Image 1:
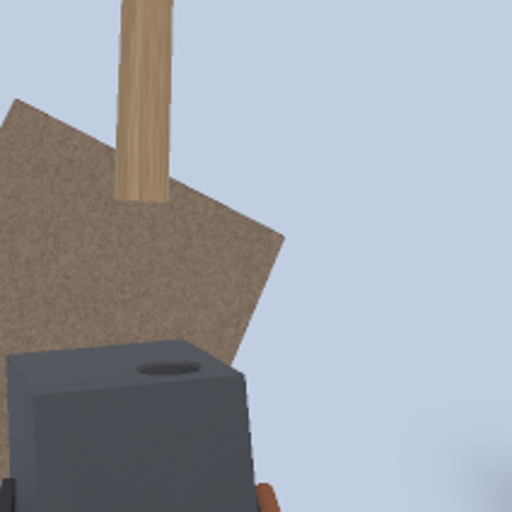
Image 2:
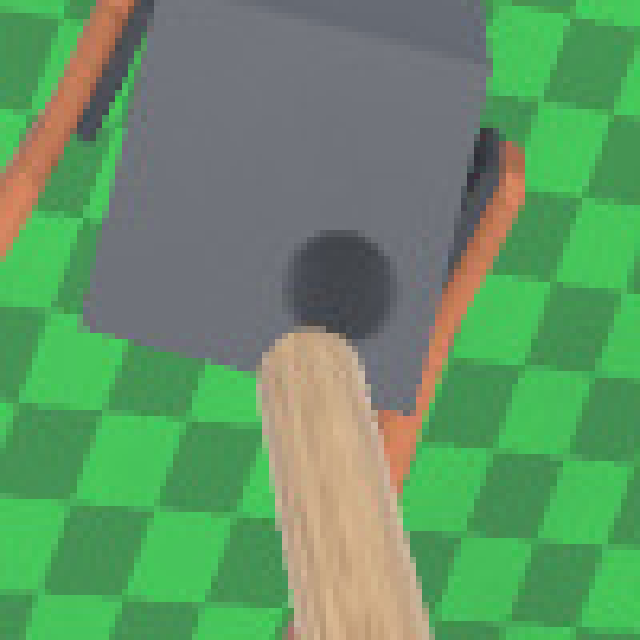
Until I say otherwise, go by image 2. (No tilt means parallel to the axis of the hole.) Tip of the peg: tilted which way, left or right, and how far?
6.5° to the left
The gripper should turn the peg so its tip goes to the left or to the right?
So the tip goes to the right.
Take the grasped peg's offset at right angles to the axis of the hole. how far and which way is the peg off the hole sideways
2.3 mm left
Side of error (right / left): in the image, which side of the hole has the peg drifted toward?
Left
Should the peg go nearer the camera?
No
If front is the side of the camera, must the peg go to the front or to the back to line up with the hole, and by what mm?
To the back, 1.2 mm.
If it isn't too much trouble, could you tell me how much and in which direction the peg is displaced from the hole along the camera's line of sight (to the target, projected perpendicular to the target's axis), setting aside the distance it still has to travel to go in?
1.2 mm toward the camera
